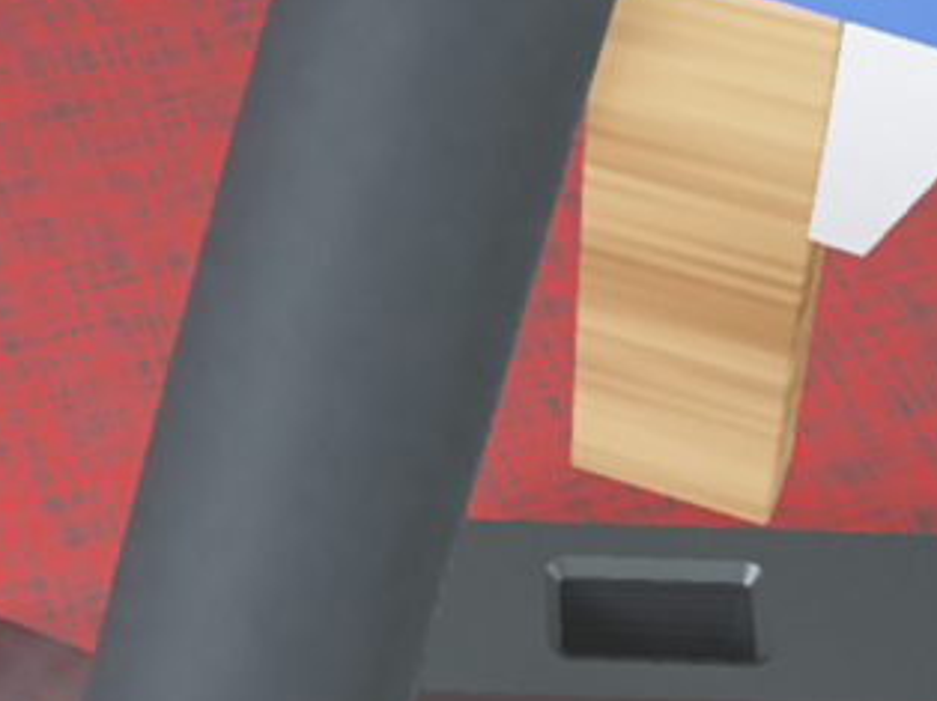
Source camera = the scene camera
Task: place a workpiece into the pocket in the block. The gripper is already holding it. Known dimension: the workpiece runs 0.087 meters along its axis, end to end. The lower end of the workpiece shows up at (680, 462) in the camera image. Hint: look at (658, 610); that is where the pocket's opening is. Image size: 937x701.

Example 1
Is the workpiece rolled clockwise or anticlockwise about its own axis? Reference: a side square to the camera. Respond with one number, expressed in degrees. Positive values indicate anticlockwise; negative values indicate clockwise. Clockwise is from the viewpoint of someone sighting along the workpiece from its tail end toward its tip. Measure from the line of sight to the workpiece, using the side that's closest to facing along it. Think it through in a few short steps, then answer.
Across its tip, its midline runs from (589, 435) to (773, 490)
Square to the camera, that would run from (585, 451) to (776, 474)
So it's rolled about 12° clockwise
Final answer: -12
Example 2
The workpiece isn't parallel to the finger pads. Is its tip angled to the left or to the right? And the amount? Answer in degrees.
4 degrees right
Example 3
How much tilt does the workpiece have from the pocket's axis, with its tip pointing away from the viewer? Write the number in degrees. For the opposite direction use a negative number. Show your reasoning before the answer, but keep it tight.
If it were straight, the workpiece would be seen about 35° from end-on
It's seen about 33° from end-on
Its tail end leans 35 - 33 = 2° toward the viewer, so its tip points away from the viewer
Final answer: 2
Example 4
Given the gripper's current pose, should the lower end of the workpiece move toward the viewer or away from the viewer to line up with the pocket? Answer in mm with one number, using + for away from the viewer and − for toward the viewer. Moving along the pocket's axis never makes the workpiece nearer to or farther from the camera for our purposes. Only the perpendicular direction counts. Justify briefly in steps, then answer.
Tip at (680, 462), pocket at (658, 610)
Gap along the axis ≈ 34.7 mm
Pushed straight in, it lands at (647, 612)
Its miss has a component of 5.0 px toward the viewer
Scale that way ≈ 6.58 px/mm
Offset = 5.0 / 6.58 = 0.8 mm
Final answer: 0.8
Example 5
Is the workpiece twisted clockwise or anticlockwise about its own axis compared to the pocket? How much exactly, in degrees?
21 degrees clockwise
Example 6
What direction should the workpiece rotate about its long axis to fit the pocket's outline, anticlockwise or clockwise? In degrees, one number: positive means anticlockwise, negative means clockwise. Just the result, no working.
21
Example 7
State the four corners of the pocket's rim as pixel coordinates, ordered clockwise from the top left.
(559, 568), (752, 575), (760, 653), (562, 646)
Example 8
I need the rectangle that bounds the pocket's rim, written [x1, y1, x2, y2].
[559, 568, 760, 653]
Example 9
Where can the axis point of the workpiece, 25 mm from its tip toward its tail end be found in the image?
(692, 341)
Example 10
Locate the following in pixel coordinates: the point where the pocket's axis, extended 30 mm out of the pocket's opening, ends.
(687, 481)
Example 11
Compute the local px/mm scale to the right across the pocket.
7.8
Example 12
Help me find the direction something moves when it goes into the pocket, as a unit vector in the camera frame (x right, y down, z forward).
[-0.01, 0.65, 0.76]
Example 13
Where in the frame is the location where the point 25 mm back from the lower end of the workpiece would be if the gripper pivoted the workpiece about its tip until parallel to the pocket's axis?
(707, 337)
